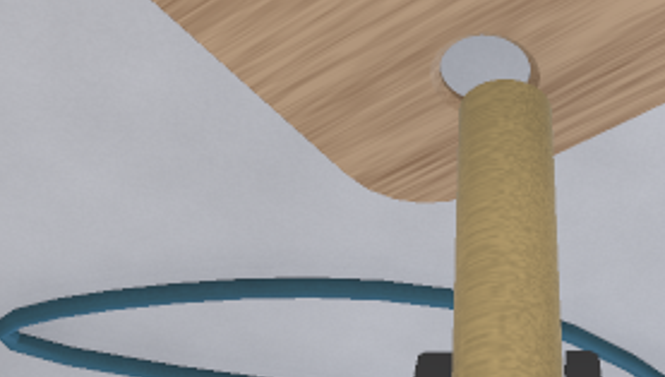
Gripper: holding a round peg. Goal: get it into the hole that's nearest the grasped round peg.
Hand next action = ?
Tilt the round peg's back end 4° closer to the camera, pivoting on its leading end. Move the round peg 3.4 mm left. Then push it straight in.
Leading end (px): [505, 112]
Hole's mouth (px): [485, 76]
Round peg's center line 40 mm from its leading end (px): [507, 332]
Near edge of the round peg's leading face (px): [507, 79]
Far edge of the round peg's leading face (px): [504, 143]
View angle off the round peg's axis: 46°
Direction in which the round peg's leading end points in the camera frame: [-0.04, -0.80, 0.59]
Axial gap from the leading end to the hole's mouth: 8.3 mm
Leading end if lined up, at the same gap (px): [483, 111]
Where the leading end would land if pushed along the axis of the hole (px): [506, 77]
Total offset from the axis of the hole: 3.4 mm
